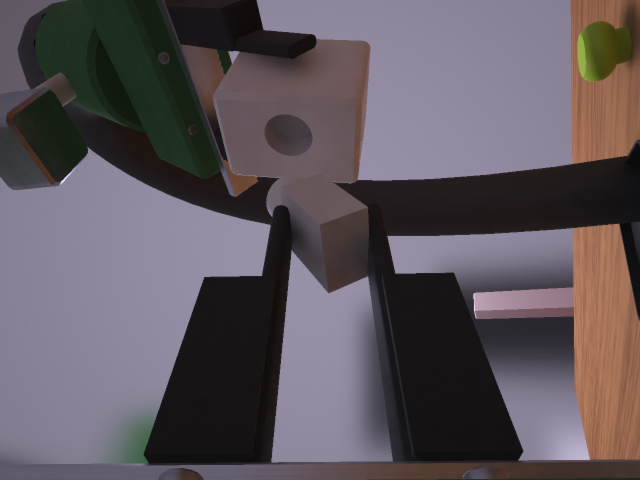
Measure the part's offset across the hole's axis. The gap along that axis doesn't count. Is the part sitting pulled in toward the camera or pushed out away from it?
Pushed out away from the camera, 1.4 mm.
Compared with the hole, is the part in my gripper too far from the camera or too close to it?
It's too far from the camera.
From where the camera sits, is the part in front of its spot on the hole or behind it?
behind
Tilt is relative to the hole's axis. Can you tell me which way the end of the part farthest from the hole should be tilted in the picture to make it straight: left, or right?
Left
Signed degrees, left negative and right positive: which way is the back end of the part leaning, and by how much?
+28.1°
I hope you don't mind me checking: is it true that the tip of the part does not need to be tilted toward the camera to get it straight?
No
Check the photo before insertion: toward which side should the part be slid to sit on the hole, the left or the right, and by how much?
The left, 6.2 mm
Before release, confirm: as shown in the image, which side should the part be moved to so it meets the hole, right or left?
Left
